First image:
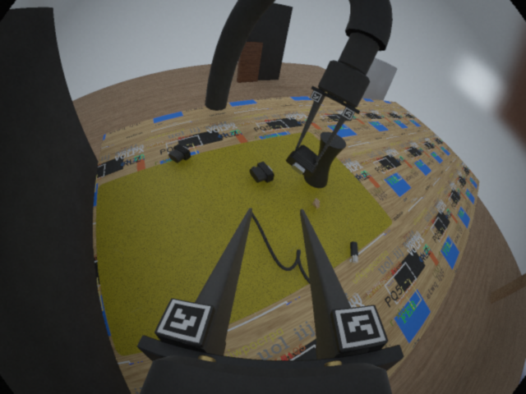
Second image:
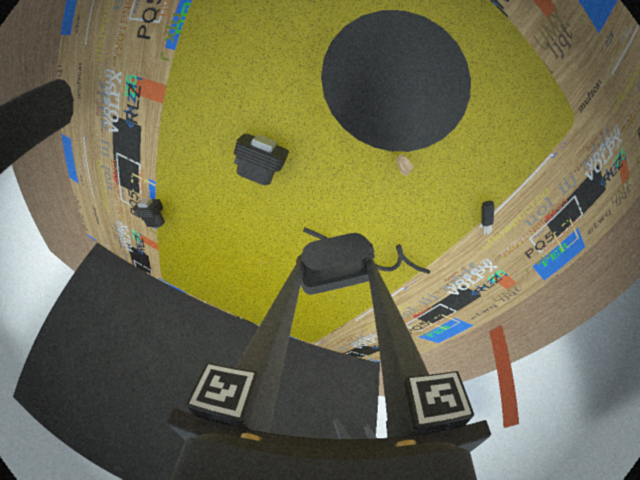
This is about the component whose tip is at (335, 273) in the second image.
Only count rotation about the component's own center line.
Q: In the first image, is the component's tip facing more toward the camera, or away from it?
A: Toward
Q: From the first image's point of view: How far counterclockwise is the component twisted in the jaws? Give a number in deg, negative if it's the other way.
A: -15.0
